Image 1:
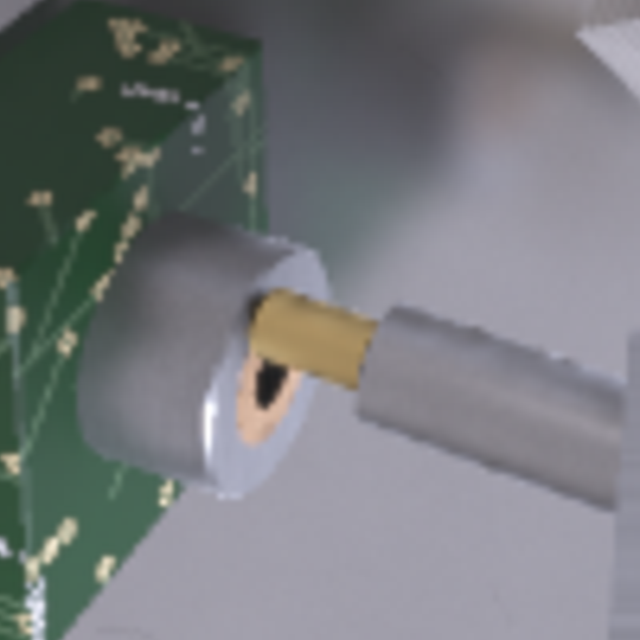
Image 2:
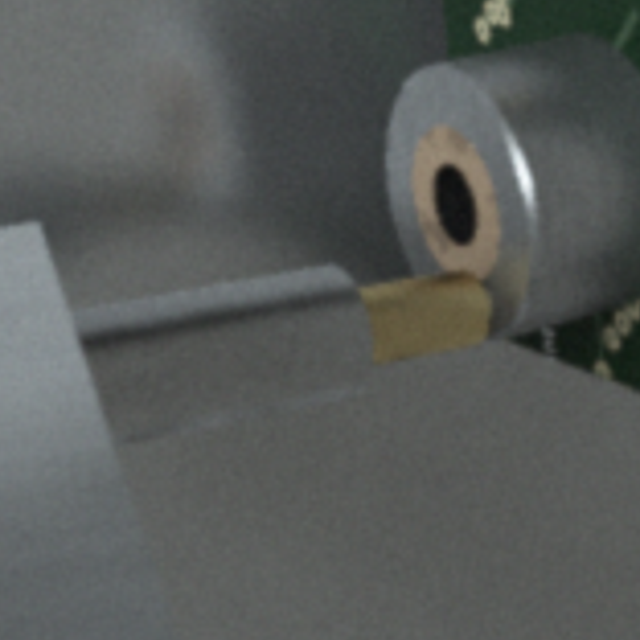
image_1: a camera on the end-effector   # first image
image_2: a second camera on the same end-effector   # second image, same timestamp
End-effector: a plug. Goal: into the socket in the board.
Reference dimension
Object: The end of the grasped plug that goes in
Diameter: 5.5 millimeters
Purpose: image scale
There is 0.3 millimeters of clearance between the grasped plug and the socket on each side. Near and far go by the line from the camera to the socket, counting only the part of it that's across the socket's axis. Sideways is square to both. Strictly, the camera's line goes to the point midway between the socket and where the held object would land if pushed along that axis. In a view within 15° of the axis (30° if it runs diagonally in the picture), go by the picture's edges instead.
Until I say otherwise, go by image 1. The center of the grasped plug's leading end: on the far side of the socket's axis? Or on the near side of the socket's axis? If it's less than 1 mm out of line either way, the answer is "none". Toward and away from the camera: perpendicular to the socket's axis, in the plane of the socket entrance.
Near side

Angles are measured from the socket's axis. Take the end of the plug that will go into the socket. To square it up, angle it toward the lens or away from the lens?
Away from the lens

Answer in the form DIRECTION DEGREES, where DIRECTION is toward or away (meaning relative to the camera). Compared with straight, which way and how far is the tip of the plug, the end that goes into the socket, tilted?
toward 3

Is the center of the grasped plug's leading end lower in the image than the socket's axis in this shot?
No

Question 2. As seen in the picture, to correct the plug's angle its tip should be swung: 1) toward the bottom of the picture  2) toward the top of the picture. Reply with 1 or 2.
1

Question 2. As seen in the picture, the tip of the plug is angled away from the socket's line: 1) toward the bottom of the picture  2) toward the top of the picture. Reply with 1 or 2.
2
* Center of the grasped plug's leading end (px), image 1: [259, 317]
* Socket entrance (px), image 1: [272, 371]
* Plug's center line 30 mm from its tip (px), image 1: [610, 443]
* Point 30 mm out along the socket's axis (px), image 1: [616, 478]
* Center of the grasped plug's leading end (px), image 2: [478, 305]
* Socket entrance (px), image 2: [455, 204]
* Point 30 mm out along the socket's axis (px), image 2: [66, 301]
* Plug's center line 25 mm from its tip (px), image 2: [154, 367]
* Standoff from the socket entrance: 0 mm
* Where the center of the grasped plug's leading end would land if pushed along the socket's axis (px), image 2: [481, 304]
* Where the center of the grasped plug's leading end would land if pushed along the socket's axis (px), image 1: [256, 317]
